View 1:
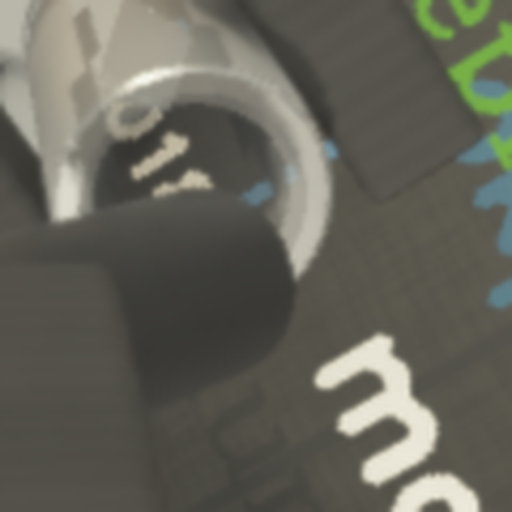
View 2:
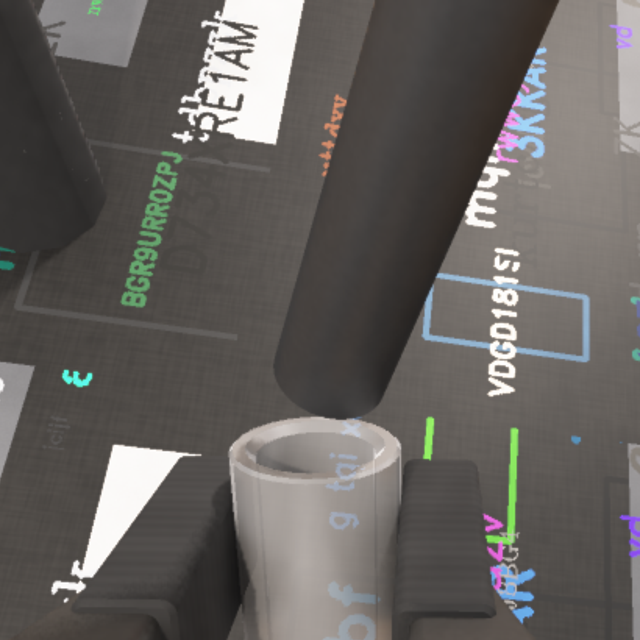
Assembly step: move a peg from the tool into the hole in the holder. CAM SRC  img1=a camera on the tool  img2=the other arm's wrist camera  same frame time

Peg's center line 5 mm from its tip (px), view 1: [170, 294]
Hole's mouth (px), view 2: [315, 445]
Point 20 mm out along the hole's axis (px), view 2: [308, 258]
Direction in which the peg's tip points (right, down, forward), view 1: [0.51, -0.14, 0.85]
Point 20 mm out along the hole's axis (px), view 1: [233, 325]

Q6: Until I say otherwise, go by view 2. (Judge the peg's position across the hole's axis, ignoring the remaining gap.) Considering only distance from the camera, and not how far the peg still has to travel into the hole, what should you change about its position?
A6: Move it closer to the camera

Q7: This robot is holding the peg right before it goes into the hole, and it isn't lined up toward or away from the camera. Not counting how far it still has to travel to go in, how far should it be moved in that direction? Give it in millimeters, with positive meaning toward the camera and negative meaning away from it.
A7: +2.0 mm
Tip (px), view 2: [330, 374]
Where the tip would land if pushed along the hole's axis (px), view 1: [190, 240]
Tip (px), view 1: [204, 283]
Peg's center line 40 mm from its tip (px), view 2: [460, 13]
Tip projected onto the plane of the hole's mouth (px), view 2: [332, 437]

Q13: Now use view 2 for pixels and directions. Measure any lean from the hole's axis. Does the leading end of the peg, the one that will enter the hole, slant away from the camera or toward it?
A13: away
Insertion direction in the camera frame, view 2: [-0.02, 0.92, 0.40]
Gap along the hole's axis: 7.3 mm
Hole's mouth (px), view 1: [192, 202]

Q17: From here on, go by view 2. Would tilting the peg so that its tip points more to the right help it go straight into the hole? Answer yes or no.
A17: yes

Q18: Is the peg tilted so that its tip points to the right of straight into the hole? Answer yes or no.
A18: no
